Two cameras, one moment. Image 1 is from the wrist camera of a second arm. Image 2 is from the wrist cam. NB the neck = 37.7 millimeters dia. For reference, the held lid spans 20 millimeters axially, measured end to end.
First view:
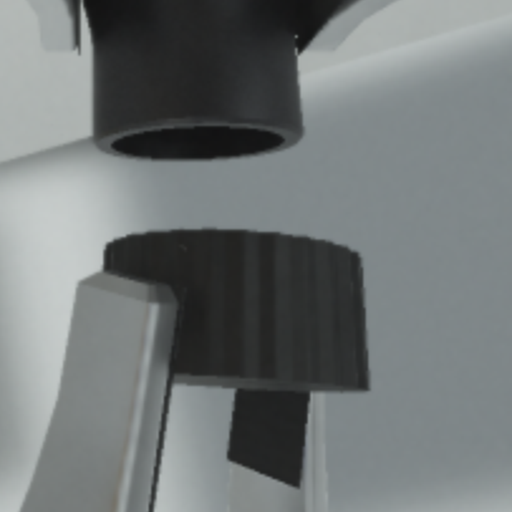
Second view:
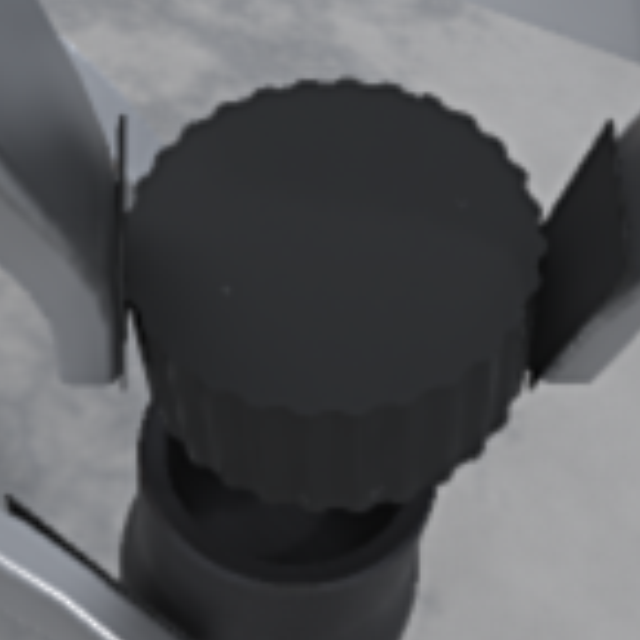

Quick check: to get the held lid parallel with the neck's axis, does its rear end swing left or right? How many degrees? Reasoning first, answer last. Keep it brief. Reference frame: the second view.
Leading end at (333, 340)
10 mm back along its center line: (331, 288)
If it were straight, that would be at (344, 288)
The difference has a component of 12.6 px left
At about 9.27 px/mm, that's 12.6 / 9.27 = 1.4 mm
Its rear end leans asin(1.4 / 10) = 8° that way, so its leading end points right
Final answer: right, 8°
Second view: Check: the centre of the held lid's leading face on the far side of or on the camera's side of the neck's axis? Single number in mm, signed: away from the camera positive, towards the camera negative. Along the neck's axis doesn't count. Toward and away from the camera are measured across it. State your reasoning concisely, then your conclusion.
The second view: leading end at (333, 340), neck at (289, 449)
The first view: leading end at (230, 255), neck at (197, 144)
Let g be the gap along the axis, d the offset away from the second view's camera, and s the offset to the right in the second view
s ≈ 2.6 mm
In the second view it looks 13.1 mm out along the axis: 0.49 g + 0.87 d - 0.01 s = 13.1
In the first view it looks 19.1 mm out along the axis: 0.98 g - 0.06 d + 0.17 s = 19.1
Solving: g = 19.3 mm, d = 4.2 mm
Final answer: +4.2
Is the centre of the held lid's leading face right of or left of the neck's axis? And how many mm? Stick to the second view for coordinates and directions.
right, 2.6 mm
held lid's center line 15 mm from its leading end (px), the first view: (229, 350)
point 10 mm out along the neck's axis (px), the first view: (199, 201)
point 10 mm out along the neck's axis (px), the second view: (297, 407)
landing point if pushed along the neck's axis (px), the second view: (316, 424)
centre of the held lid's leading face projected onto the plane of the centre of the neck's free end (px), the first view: (224, 144)
